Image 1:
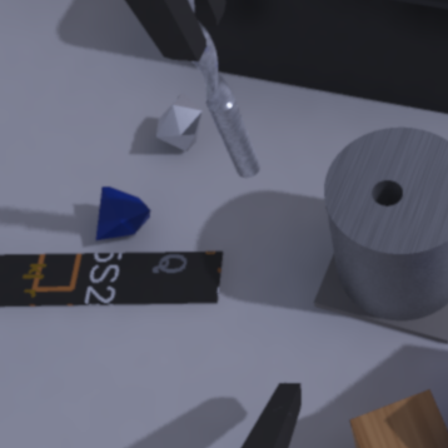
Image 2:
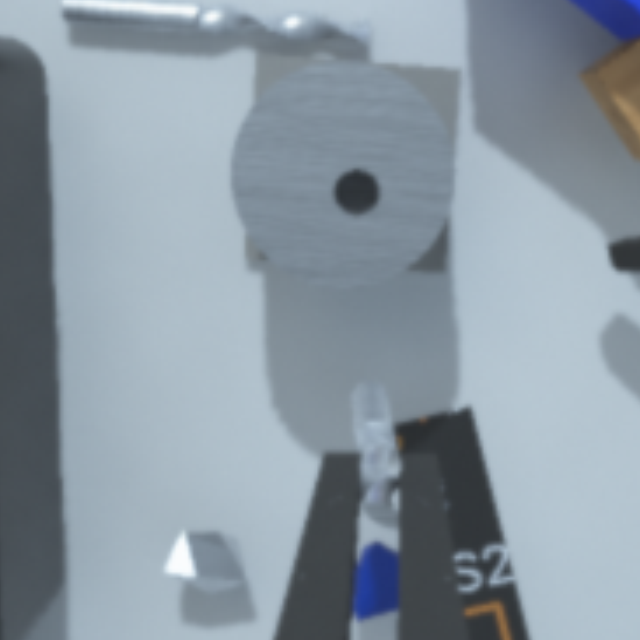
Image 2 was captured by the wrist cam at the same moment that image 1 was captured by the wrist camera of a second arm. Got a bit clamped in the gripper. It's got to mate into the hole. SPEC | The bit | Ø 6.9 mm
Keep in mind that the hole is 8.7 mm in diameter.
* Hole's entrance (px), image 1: (387, 193)
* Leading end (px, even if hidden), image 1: (248, 168)
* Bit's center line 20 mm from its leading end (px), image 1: (229, 124)
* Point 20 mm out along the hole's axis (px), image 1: (385, 147)
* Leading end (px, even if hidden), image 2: (369, 397)
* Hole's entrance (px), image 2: (356, 192)
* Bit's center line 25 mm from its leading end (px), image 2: (373, 434)
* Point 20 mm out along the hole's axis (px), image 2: (352, 200)
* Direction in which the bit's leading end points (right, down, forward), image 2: [-0.05, -0.17, 0.98]
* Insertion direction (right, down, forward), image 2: [0.00, -0.14, 0.99]
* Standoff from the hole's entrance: 2.0 mm
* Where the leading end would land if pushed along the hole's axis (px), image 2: (369, 395)
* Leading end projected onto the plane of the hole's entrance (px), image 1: (250, 173)
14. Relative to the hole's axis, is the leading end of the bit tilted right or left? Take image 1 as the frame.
Right
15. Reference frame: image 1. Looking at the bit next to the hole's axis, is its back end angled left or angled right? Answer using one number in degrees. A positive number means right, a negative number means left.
-3
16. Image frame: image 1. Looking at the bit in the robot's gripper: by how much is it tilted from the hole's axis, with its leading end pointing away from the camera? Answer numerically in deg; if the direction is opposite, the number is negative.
2
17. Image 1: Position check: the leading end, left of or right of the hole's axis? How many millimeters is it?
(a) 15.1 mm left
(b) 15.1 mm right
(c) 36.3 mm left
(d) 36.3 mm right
c
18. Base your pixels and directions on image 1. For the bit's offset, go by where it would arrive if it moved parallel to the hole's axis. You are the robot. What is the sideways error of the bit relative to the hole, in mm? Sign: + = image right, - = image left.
-36.3 mm
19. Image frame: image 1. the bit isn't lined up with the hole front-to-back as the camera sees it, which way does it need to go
forward, toward the camera
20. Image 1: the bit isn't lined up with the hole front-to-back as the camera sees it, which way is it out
back, away from the camera
